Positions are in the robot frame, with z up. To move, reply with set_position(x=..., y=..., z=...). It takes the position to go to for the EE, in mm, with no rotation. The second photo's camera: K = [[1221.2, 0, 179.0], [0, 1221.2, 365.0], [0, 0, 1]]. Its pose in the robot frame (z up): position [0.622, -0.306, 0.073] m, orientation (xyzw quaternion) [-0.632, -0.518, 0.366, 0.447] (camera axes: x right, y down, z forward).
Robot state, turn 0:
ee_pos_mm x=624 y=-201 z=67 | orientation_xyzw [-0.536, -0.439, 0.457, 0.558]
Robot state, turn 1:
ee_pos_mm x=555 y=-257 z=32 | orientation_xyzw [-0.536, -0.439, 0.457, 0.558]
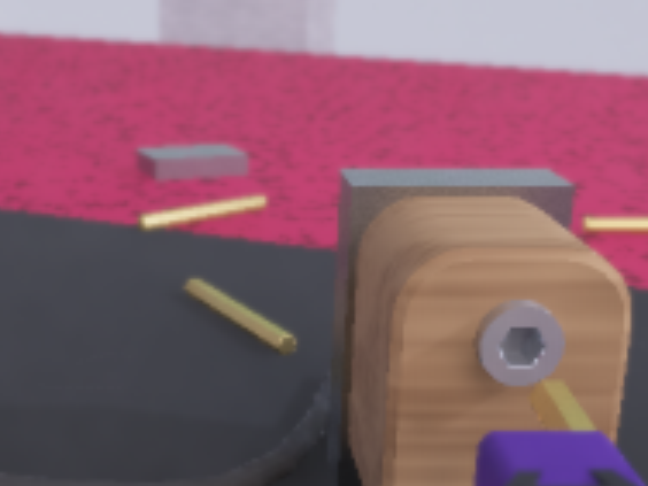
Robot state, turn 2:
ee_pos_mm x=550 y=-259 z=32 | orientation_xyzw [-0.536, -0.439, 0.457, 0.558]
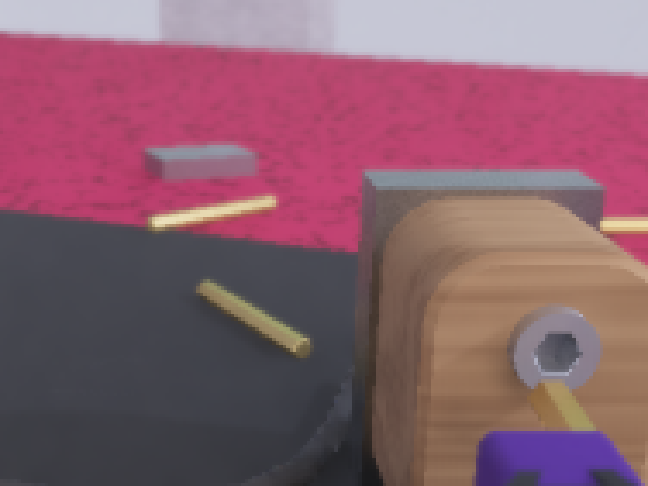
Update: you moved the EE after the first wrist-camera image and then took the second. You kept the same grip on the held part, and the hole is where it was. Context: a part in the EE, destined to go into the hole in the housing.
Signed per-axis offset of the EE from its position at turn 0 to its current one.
x=-74 y=-58 z=-35
